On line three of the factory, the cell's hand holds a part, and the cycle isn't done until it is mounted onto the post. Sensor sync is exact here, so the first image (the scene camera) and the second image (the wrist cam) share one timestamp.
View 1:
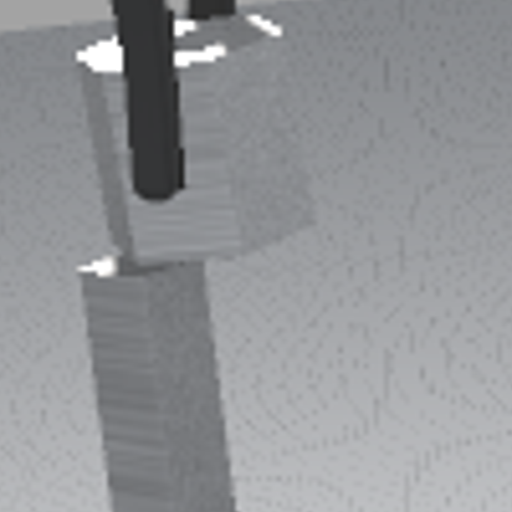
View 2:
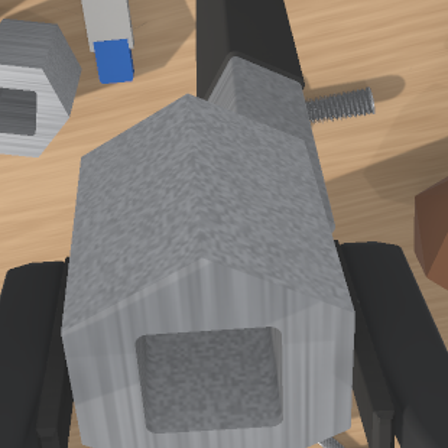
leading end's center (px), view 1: [212, 233]
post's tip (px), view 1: [140, 262]
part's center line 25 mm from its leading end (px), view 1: [181, 61]
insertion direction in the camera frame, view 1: [0.14, 0.98, 0.12]
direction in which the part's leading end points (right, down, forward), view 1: [0.19, 0.97, 0.15]
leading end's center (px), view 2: [195, 198]
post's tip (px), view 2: [268, 243]
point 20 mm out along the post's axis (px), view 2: [283, 364]
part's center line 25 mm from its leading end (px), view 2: [209, 360]
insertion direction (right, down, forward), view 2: [0.05, -0.45, 0.89]
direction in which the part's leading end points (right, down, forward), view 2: [0.00, -0.48, 0.87]
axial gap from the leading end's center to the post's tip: 1.4 mm
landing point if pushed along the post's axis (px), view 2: [195, 192]
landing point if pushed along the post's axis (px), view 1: [214, 243]

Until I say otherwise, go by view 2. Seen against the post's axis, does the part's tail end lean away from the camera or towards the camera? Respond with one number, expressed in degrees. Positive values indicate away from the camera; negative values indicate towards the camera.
2

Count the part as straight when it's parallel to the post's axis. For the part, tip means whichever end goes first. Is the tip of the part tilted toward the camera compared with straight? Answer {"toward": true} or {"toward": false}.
{"toward": true}

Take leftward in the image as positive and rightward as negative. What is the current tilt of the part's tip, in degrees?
3°

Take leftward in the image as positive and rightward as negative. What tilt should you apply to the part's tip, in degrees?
-3°

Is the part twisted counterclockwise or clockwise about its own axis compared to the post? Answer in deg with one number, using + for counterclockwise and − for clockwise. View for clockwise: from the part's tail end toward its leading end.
29

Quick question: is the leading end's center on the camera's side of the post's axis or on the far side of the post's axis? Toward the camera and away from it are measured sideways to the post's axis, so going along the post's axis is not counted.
camera's side

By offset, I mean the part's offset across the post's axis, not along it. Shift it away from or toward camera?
Away
